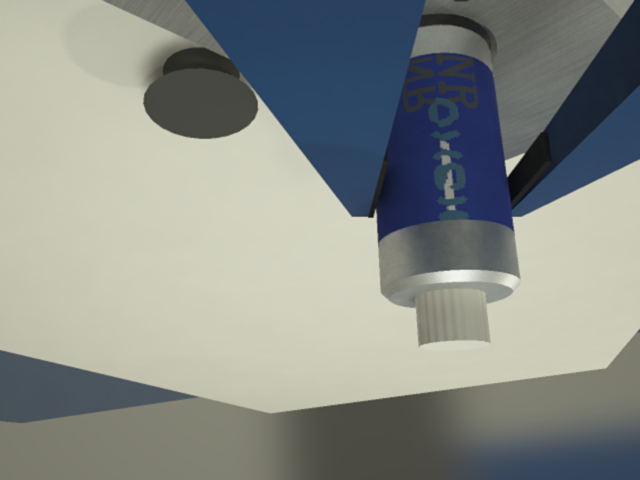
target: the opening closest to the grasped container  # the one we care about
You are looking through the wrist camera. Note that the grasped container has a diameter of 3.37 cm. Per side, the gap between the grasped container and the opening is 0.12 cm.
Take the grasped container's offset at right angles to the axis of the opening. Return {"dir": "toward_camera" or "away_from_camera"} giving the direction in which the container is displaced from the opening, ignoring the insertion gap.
{"dir": "toward_camera"}

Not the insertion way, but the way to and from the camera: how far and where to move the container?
2.0 mm farther from the camera
